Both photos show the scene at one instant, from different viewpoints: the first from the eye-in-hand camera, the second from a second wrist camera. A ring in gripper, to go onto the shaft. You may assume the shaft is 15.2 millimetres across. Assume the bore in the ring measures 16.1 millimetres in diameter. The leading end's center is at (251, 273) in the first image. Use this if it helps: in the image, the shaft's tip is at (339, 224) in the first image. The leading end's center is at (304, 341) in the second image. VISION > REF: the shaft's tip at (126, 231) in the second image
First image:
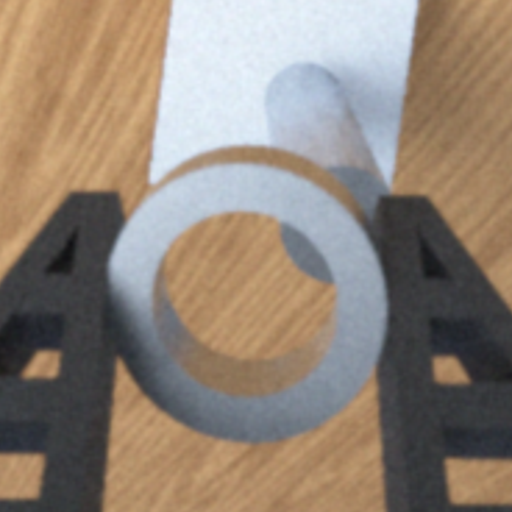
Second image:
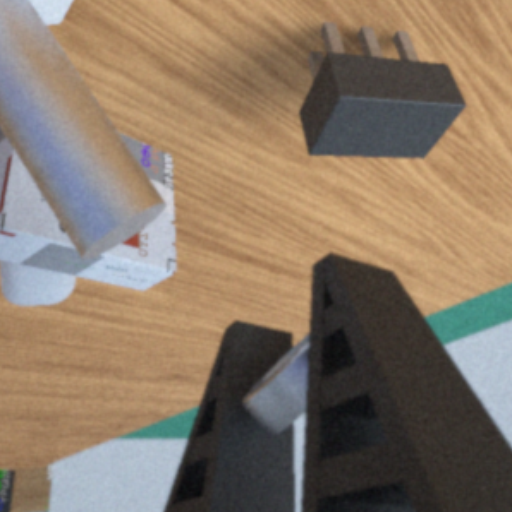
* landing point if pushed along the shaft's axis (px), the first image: (246, 162)
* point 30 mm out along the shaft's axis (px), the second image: (230, 392)
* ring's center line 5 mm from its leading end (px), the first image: (245, 299)
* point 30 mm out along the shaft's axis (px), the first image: (377, 356)

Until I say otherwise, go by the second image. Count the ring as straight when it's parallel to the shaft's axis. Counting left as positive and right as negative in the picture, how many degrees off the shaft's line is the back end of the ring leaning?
-4°
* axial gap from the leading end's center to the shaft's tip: 30.3 mm

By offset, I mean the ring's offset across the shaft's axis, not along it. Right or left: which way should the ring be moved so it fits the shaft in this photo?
left

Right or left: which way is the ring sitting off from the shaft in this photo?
right
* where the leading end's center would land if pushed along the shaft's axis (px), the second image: (192, 178)

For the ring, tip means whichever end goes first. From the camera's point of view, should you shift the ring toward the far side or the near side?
The far side

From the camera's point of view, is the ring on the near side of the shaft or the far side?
The near side.

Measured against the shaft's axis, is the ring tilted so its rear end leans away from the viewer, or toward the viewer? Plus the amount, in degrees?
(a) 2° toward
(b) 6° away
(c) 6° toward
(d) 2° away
c

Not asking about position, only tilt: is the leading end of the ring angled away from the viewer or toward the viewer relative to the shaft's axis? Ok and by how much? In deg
away, 6°
